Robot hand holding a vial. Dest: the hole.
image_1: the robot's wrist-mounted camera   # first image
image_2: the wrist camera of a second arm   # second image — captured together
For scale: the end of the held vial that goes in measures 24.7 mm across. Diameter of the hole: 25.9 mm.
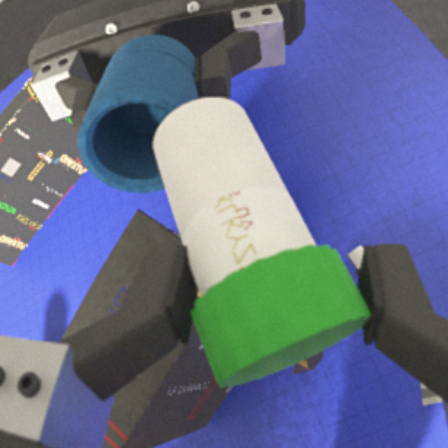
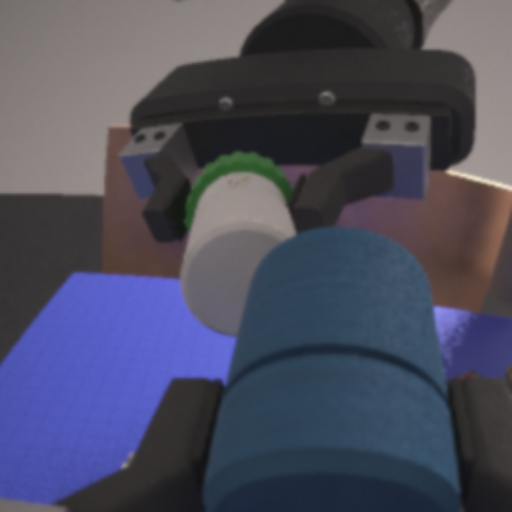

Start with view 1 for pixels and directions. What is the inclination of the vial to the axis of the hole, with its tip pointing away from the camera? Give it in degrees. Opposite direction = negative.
-7

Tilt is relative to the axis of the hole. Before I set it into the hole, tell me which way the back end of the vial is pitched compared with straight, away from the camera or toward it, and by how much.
Away from the camera by 7°

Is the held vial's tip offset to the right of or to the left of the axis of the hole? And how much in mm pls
Right, 16.2 mm

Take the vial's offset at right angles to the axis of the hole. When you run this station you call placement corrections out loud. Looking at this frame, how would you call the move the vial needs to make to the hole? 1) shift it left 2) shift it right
1

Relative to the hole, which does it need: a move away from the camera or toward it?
away

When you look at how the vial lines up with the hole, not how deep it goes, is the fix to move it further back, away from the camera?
Yes

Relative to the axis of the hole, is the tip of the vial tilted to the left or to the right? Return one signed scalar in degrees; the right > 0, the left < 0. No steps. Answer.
-16

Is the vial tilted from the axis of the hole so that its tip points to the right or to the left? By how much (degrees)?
Left, 16°
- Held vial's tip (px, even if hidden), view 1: [200, 134]
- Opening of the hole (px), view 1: [137, 148]
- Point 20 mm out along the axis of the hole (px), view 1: [128, 201]
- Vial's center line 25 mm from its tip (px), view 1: [233, 212]
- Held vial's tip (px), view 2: [244, 285]
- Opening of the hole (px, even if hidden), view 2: [339, 304]
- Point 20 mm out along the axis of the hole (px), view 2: [342, 244]
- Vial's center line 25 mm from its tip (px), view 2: [242, 239]
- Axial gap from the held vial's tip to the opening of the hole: 3.5 mm
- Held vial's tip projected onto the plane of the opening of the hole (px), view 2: [240, 297]
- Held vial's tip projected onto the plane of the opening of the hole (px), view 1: [200, 126]
